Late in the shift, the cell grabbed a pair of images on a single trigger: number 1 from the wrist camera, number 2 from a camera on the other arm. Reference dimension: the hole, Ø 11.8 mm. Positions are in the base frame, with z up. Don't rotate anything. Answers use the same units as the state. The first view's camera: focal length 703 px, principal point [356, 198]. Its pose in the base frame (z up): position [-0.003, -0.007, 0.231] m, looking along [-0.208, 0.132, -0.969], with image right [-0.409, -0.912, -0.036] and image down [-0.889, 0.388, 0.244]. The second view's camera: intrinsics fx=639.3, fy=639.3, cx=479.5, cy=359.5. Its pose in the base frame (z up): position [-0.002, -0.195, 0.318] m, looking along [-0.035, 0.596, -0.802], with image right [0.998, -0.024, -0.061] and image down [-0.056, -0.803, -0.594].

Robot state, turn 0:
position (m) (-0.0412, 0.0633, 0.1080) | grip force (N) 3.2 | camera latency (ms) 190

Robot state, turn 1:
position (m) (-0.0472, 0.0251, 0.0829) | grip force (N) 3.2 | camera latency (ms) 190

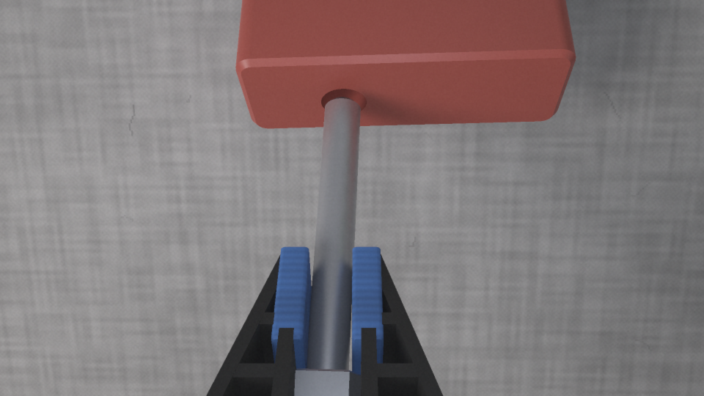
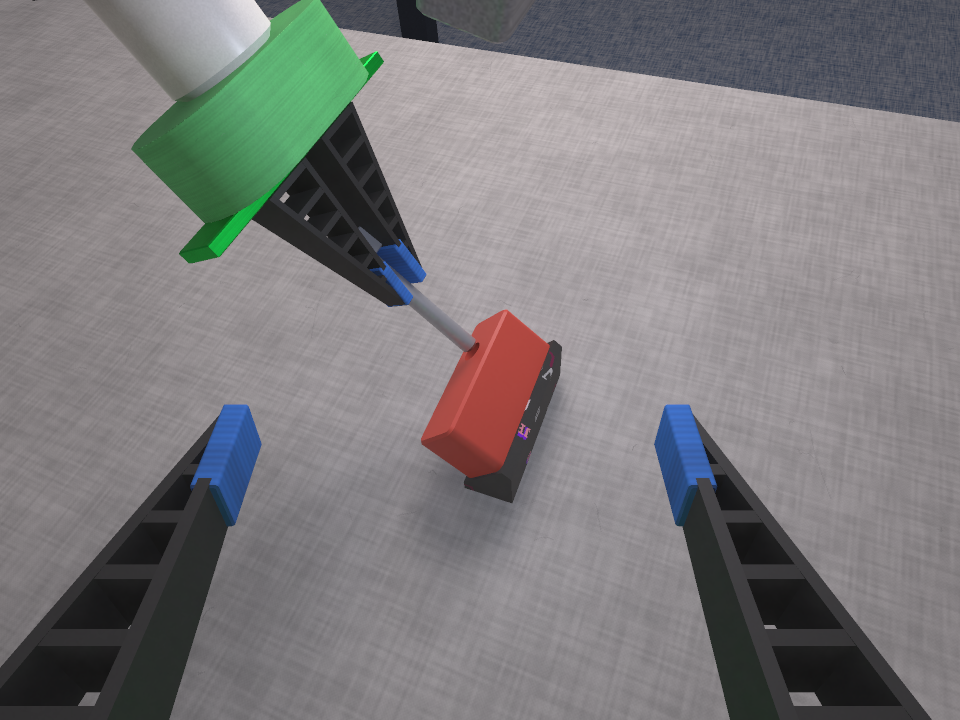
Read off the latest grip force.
3.2 N
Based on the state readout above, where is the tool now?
(-0.0472, 0.0251, 0.0829)
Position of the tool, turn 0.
(-0.0412, 0.0633, 0.1080)
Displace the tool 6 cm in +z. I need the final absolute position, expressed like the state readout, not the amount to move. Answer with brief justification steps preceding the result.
Now at (-0.0472, 0.0251, 0.0829)
Move by (0.0000, 0.0000, 0.0600)
x: -0.0472 + 0.0000 = -0.0472
y: 0.0251 + 0.0000 = 0.0251
z: 0.0829 + 0.0600 = 0.1429
Answer: (-0.0472, 0.0251, 0.1429)
